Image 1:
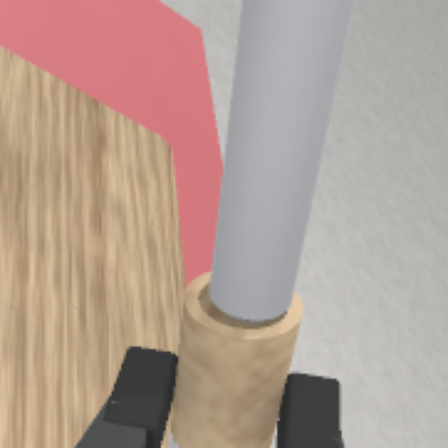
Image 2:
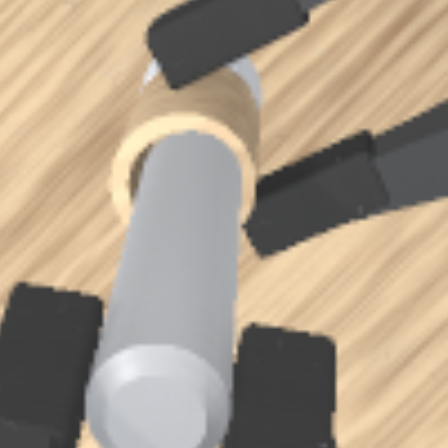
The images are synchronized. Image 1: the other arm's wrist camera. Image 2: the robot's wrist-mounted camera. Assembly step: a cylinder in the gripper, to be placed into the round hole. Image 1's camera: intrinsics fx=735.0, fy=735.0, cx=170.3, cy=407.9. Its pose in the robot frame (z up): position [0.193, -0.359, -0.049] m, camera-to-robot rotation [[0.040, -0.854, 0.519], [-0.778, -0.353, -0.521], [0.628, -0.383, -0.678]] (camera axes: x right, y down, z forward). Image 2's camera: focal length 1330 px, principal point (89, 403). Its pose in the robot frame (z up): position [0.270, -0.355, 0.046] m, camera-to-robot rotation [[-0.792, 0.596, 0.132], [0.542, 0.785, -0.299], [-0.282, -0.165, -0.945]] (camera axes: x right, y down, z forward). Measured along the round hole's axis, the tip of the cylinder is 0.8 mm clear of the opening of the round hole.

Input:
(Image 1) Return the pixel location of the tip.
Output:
(248, 305)
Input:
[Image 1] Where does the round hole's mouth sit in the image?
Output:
(243, 301)
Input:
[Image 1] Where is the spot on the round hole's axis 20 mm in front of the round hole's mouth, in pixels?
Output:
(263, 181)
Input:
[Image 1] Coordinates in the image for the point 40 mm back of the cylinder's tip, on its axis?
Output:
(294, 22)
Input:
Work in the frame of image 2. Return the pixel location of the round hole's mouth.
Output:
(182, 185)
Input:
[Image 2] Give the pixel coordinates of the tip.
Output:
(192, 174)
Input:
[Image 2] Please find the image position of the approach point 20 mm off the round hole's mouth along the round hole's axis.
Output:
(171, 241)
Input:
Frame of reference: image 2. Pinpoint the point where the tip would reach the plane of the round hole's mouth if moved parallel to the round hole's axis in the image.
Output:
(193, 172)
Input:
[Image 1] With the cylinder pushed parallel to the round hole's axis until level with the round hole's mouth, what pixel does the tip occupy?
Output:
(247, 309)
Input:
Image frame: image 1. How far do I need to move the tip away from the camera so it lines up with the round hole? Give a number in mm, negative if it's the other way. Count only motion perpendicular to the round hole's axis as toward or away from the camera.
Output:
1.9
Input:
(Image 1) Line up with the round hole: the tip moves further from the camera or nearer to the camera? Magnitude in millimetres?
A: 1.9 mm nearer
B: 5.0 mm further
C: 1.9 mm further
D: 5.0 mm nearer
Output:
C
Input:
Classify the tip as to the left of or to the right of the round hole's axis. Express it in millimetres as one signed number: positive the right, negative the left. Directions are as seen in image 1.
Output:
0.9
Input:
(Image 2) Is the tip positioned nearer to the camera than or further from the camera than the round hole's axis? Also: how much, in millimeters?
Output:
nearer, 1.9 mm
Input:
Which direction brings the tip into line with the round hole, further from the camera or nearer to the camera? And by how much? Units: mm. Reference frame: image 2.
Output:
further, 1.9 mm
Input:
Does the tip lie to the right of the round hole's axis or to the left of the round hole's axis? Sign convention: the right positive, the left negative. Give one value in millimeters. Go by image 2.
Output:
1.0
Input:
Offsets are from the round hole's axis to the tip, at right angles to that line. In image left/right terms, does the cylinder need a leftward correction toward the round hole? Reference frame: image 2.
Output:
Yes
